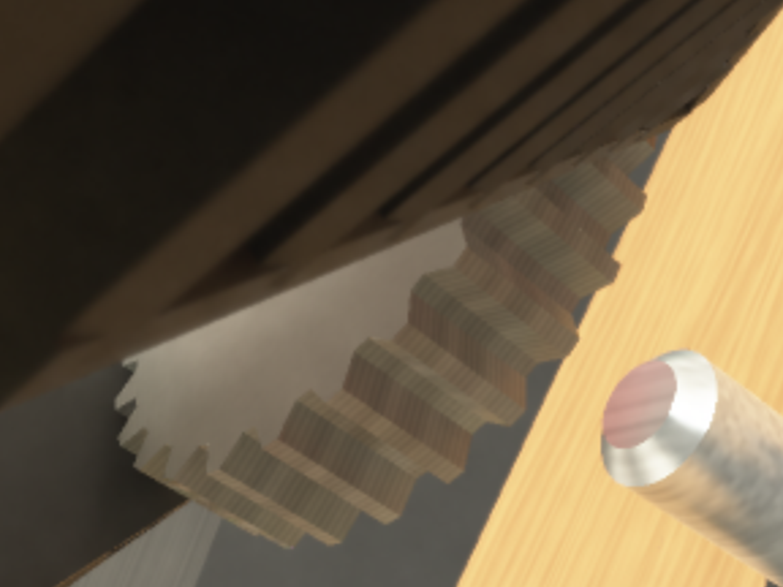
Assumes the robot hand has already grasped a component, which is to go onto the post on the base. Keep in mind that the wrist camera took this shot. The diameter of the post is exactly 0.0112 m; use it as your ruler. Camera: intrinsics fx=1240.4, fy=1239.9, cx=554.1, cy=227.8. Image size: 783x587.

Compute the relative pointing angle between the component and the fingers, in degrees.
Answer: 43.4
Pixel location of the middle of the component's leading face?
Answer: (420,272)
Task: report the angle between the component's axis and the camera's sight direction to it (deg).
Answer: 62.9
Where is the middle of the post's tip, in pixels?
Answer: (638,403)
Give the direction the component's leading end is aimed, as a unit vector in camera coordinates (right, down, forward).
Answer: [0.65, 0.56, 0.51]
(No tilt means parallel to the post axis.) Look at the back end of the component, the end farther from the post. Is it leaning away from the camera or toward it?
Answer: Toward it
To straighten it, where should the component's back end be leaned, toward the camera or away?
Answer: It should be leaned away from the camera.
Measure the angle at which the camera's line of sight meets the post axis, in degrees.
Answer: 52.9
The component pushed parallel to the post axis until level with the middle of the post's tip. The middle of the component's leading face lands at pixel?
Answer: (606,399)
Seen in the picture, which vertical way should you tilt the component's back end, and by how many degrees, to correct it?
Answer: Down, 3.0°
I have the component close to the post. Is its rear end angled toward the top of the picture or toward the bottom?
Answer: Top
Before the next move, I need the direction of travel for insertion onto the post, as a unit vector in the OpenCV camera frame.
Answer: [0.69, 0.53, 0.49]
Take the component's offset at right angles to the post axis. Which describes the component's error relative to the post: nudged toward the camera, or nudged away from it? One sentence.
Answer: It's nudged away from the camera.
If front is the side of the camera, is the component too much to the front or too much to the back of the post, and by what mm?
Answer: Too much to the back, 3.7 mm.
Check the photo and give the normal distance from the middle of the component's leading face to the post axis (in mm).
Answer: 3.8
